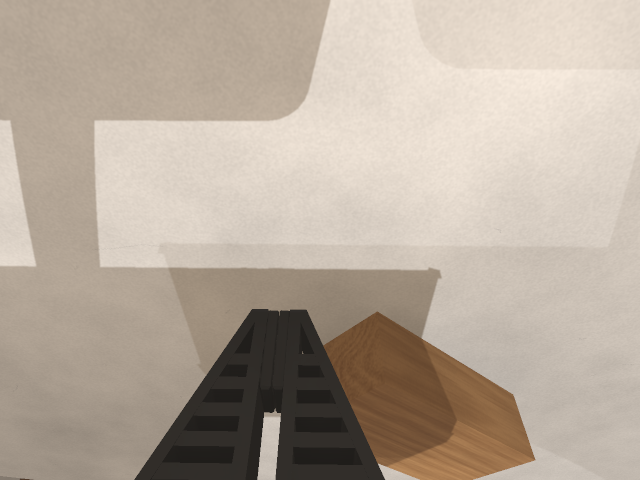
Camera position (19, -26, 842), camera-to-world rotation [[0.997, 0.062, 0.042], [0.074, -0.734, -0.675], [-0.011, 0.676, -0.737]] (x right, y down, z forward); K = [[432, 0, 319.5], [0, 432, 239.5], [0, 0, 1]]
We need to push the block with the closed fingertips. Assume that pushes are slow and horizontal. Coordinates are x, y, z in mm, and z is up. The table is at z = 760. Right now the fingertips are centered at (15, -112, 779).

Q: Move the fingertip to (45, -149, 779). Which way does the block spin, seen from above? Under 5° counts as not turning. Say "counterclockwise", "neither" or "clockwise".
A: neither

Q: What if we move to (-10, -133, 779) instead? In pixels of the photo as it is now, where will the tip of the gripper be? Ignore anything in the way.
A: (187, 365)
